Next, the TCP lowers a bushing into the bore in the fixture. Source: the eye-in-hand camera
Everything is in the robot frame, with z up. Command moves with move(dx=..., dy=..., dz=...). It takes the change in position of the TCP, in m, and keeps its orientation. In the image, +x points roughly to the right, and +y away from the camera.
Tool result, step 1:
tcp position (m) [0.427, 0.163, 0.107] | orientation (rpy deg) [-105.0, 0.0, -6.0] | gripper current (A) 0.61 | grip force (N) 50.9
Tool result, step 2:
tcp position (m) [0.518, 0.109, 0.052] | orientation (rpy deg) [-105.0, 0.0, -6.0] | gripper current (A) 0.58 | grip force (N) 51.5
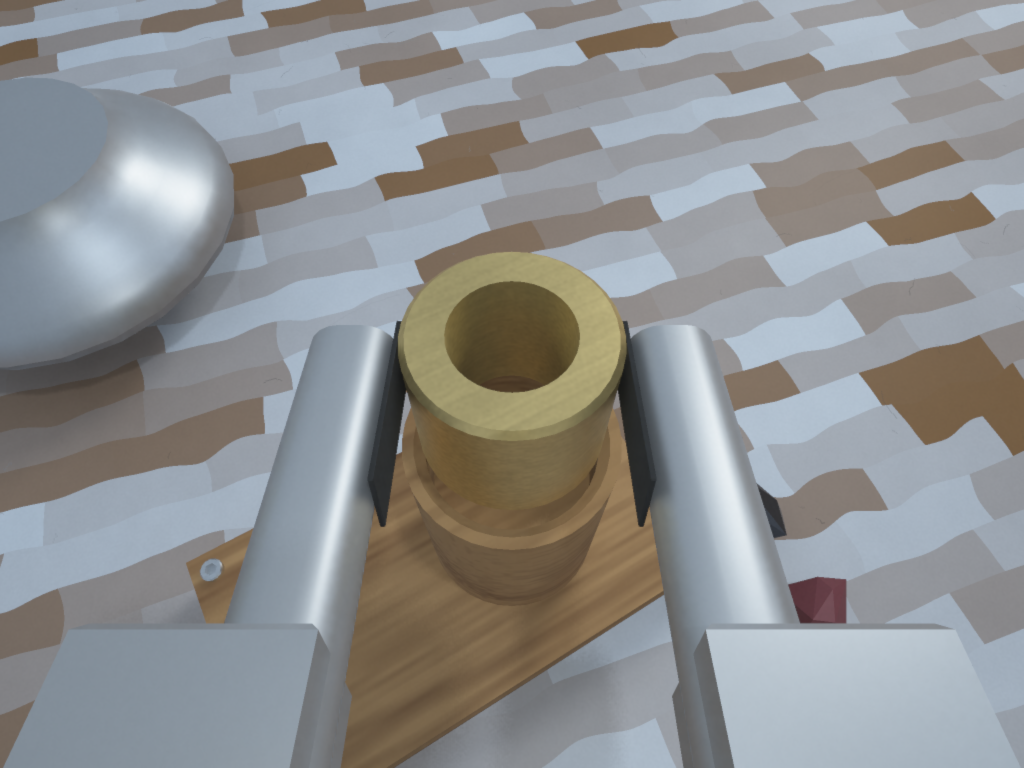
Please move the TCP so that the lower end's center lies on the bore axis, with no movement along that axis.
move(dx=0.000, dy=0.000, dz=0.000)

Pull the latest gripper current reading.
0.58 A
